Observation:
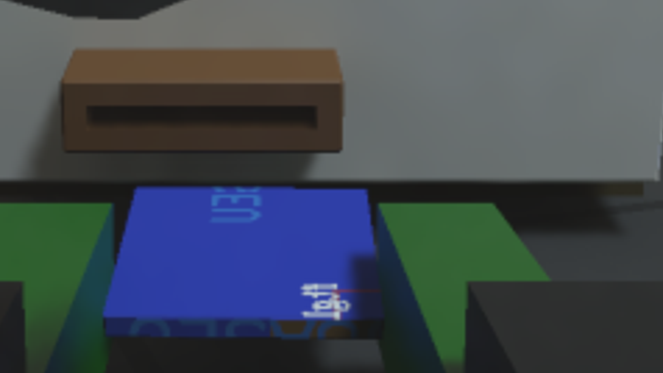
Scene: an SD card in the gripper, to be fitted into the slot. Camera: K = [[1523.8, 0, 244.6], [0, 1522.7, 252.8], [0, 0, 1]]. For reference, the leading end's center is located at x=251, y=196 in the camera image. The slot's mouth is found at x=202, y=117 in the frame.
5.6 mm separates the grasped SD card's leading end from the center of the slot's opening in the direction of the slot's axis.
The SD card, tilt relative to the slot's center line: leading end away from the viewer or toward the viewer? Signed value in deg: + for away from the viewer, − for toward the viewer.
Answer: -1
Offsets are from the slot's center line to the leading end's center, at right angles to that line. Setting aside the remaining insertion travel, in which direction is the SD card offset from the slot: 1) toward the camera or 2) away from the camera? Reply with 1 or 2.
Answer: 2
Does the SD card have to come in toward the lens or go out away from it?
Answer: in
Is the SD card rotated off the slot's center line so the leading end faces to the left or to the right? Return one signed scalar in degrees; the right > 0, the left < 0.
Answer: +1
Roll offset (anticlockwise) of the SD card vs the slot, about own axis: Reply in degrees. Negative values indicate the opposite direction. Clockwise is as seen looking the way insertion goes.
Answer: 0
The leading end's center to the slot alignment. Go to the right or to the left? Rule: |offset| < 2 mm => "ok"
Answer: Left
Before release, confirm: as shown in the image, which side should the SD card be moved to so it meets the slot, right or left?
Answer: Left
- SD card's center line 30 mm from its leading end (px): x=243, y=318
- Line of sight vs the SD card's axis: 21°
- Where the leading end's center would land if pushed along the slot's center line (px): x=250, y=179
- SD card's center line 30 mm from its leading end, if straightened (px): x=252, y=312
